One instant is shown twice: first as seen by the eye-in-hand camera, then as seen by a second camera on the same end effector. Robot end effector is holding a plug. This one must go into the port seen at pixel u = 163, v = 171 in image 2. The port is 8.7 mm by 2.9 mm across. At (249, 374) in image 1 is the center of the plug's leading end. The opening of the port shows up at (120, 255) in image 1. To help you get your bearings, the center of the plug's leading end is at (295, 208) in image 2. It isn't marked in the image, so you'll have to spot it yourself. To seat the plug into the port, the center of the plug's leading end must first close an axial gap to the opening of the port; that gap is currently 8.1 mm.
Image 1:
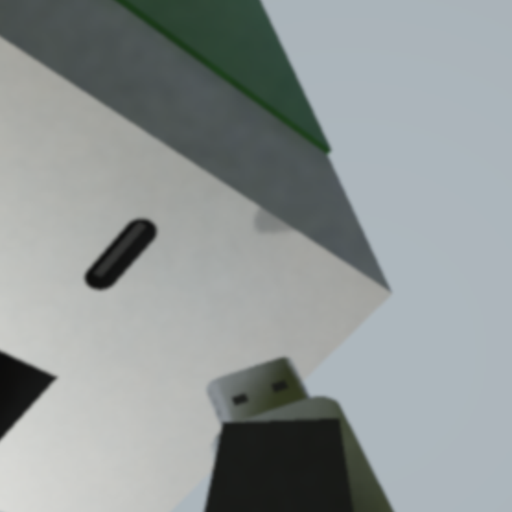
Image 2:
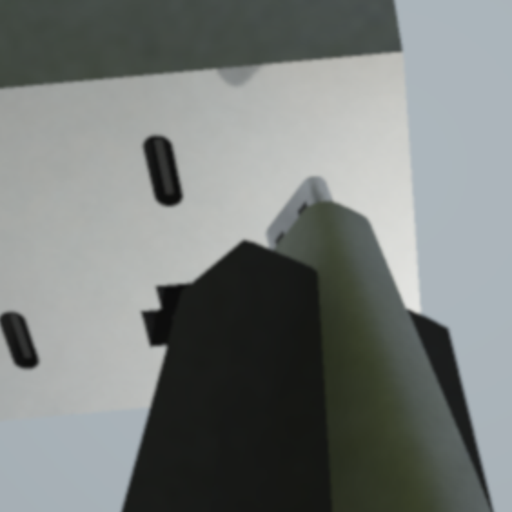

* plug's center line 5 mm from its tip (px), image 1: (267, 415)
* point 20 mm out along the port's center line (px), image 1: (147, 407)
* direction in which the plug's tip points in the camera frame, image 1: [-0.38, -0.70, 0.60]
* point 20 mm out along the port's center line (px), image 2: (138, 306)
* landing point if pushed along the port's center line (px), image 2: (295, 159)
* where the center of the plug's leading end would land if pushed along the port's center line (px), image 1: (233, 319)
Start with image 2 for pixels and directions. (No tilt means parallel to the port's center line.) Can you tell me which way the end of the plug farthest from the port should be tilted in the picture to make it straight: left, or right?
Left
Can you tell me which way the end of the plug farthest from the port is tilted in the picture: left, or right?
Right
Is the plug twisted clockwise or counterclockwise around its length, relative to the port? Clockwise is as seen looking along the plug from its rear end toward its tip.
clockwise
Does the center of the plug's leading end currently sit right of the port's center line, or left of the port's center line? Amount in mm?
12.9 mm right
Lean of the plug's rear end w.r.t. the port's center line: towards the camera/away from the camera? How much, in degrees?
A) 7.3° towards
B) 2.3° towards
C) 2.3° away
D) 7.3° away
B
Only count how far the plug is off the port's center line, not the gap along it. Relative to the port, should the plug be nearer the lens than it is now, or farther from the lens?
Farther
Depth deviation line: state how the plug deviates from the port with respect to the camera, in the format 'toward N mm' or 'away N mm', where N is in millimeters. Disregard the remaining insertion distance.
toward 2.9 mm
